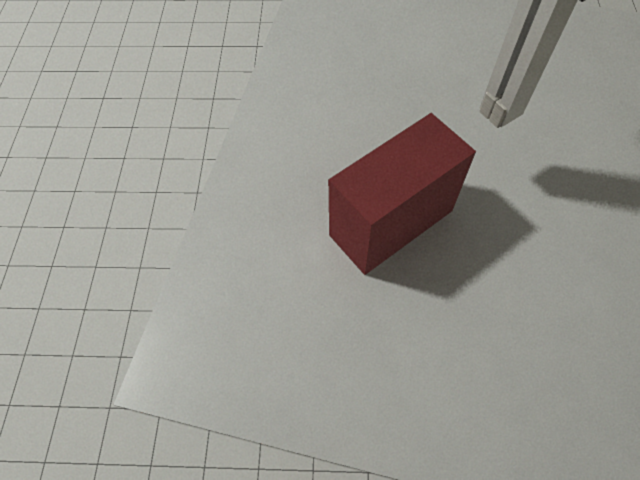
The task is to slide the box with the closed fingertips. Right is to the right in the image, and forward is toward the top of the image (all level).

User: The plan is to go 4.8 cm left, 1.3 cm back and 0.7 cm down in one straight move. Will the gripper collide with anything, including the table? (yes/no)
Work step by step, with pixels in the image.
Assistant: Path of the gripper's tip: [500, 112] to [414, 140]
Height above the table: 5.3 cm to 4.6 cm
After 2.8 cm, a finger hits the box at [447, 143].
Answer: yes
